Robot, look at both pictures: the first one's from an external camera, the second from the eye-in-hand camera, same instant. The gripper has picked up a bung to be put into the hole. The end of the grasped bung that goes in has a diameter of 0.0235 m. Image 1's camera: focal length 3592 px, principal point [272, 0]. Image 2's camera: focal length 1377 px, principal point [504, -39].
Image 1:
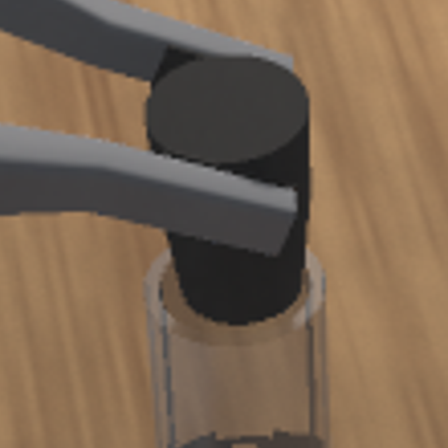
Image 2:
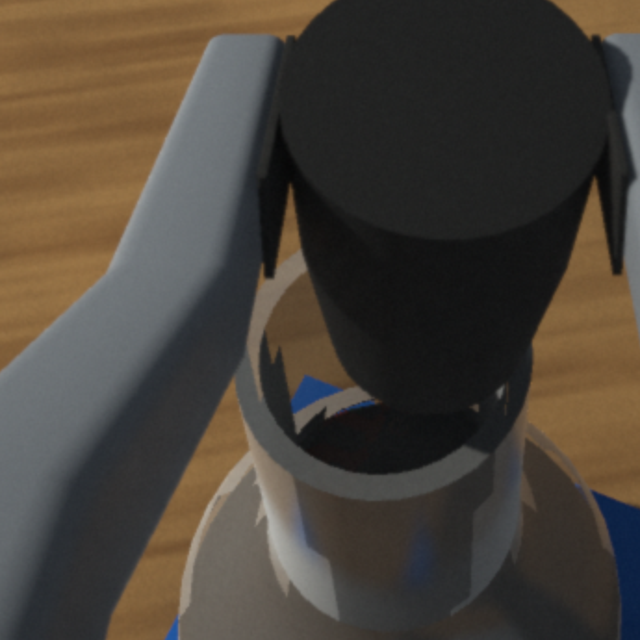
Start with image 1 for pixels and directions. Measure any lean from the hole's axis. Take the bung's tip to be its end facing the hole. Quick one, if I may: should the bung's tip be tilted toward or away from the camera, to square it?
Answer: Toward
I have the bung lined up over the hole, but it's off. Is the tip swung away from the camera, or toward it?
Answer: Away from the camera.
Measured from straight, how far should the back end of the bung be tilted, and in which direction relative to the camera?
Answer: 2.2°, away from the camera
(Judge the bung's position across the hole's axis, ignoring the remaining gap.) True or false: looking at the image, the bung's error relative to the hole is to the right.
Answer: True
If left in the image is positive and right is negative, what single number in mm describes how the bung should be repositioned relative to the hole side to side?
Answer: +1.1 mm
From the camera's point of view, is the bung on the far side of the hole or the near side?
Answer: The near side
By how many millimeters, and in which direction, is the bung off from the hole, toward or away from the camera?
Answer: 4.5 mm toward the camera
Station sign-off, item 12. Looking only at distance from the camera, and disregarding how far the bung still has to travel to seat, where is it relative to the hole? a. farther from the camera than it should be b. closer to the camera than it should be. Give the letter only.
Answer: b
